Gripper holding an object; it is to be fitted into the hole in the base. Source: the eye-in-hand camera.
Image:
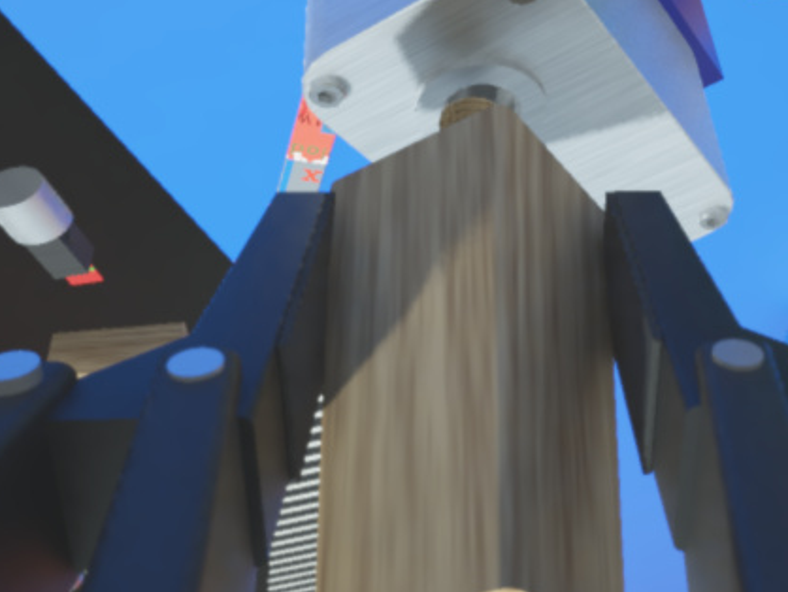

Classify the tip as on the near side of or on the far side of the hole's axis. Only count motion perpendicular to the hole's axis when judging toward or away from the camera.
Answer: Near side
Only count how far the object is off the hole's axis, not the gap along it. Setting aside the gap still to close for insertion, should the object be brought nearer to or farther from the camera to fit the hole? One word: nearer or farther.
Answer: farther
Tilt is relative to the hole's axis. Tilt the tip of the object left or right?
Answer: Left
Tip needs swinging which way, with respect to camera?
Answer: Toward the camera.
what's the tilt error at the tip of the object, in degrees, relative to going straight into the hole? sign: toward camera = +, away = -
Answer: -2.3°
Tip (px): [472, 119]
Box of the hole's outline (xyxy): [447, 88, 515, 135]
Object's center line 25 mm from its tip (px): [473, 256]
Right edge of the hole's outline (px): [515, 109]
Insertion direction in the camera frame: [-0.12, -0.79, 0.60]
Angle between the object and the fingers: 26.9°
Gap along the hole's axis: 6.5 mm
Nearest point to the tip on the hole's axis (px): [484, 144]
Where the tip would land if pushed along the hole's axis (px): [469, 87]
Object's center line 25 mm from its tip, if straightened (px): [484, 260]
